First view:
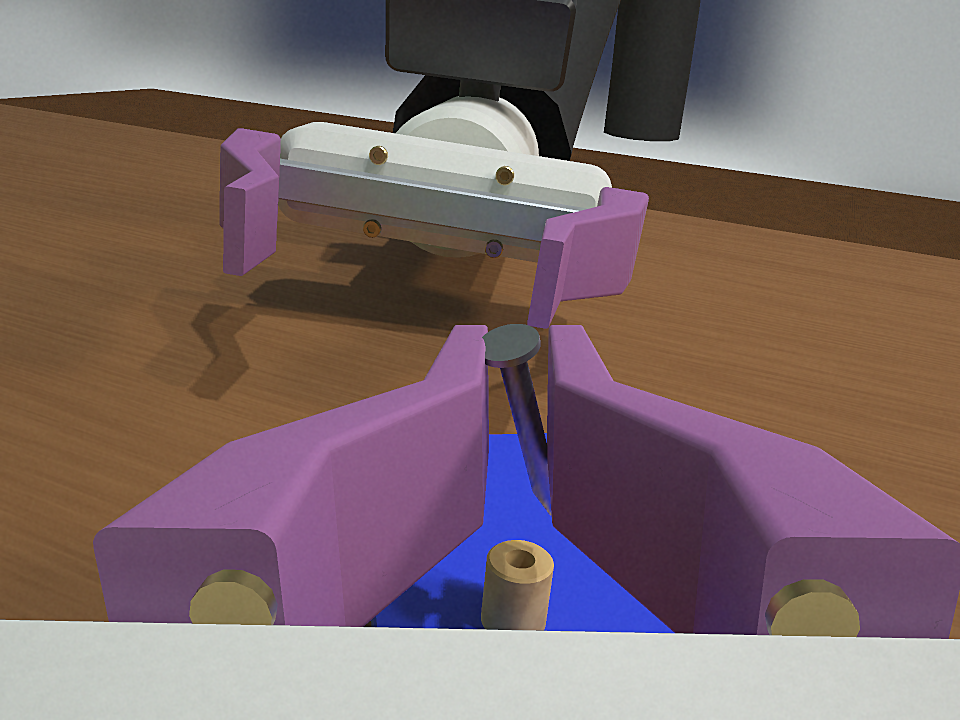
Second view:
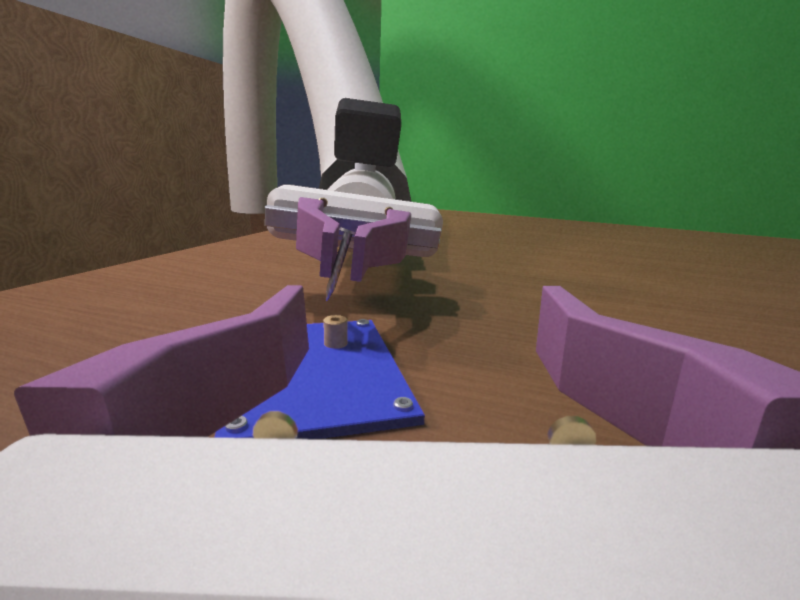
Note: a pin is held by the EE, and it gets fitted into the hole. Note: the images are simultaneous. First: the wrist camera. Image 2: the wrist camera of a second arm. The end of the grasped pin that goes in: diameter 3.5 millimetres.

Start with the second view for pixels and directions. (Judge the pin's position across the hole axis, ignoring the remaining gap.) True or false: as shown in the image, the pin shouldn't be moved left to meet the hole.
True
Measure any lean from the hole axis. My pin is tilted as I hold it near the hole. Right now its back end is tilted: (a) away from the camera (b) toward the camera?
a
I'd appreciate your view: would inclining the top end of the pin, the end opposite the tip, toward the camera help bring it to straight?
Yes
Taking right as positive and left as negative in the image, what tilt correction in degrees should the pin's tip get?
18°
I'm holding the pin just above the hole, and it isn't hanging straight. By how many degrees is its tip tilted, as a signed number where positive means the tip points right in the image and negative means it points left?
-18°
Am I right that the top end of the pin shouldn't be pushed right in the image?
Yes
